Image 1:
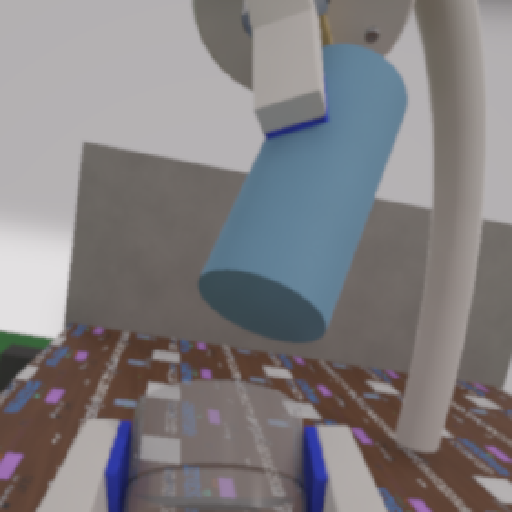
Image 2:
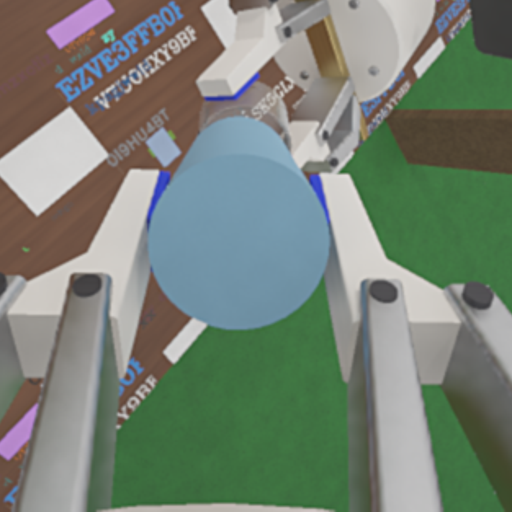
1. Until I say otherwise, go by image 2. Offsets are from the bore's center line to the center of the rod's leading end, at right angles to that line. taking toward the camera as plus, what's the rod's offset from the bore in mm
+9 mm
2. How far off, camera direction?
9 mm too close to the camera.
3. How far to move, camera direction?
9 mm away from the camera.
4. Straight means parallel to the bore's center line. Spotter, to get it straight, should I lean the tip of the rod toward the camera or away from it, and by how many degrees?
Toward the camera, 22°
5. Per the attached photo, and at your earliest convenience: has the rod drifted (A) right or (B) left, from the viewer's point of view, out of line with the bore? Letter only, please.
B
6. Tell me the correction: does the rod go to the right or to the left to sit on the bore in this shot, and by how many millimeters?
To the right, 2 millimeters
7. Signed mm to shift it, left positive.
-2 mm
